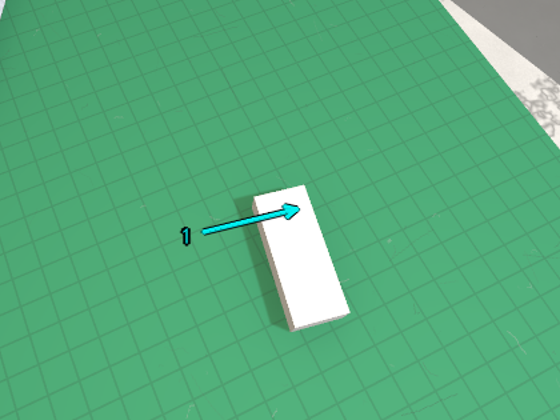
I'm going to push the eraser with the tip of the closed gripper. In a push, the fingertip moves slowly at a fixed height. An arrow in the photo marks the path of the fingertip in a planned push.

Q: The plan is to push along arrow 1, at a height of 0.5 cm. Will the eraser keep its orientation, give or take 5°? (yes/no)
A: no
